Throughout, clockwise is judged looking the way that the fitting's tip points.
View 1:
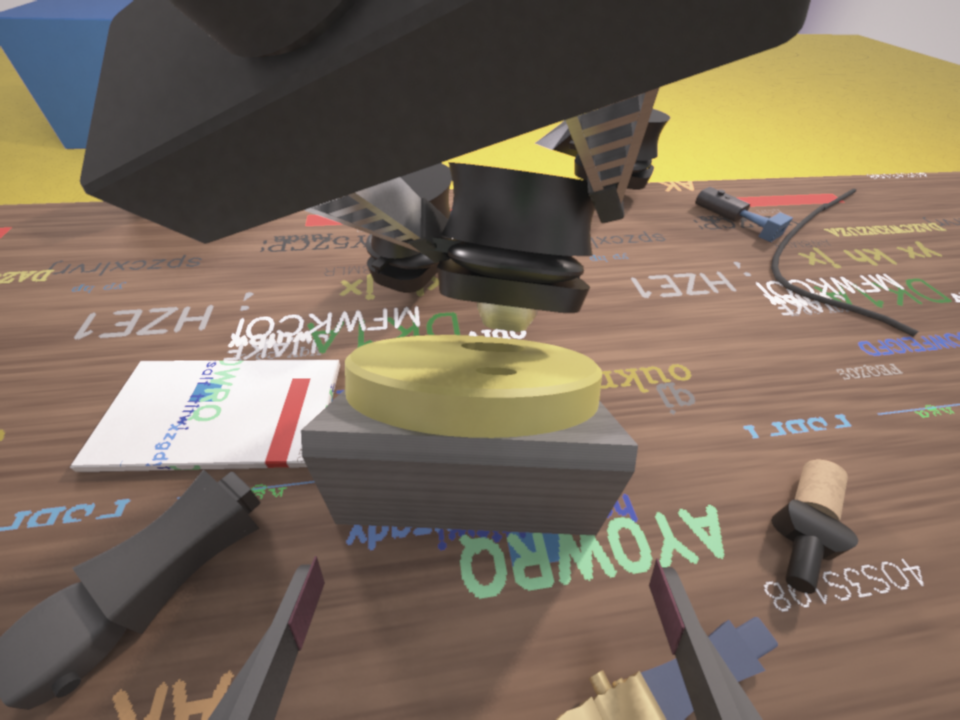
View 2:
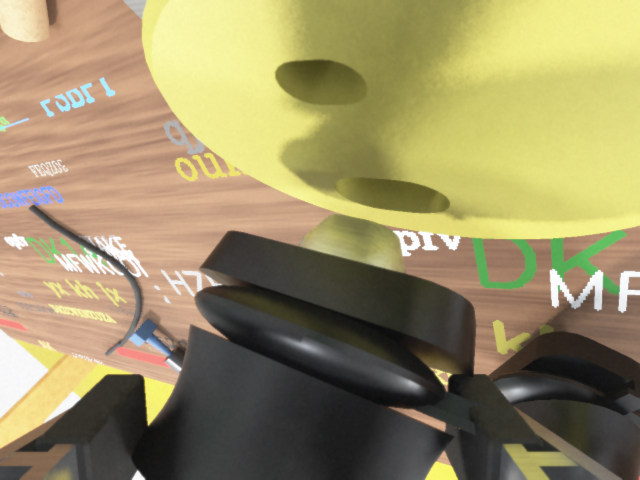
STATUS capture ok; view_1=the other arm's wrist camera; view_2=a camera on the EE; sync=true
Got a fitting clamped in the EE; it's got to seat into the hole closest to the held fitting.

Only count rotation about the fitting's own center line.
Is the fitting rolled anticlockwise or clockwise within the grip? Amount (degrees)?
anticlockwise, 22°

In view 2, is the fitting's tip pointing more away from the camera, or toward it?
away
